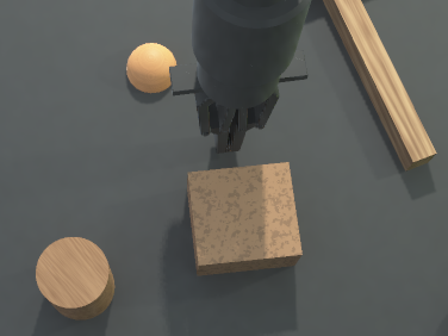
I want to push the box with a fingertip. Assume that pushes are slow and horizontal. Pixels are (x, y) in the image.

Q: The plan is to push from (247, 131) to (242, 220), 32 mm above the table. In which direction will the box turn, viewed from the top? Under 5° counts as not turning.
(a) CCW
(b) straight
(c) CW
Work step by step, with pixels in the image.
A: In the image, it goes mostly down.
The center of mass is at (242, 219). Projected to the push's height, it's at (243, 215).
The push's line passes through the center of mass.
Pushing down, through the center of mass, slides it with almost no turn.
Answer: b
